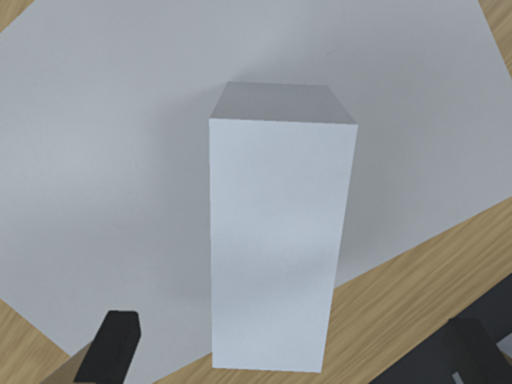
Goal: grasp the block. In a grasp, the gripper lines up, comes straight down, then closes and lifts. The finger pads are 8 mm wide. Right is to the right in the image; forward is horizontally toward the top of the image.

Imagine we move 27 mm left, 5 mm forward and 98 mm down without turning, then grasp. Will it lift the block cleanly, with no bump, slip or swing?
No.
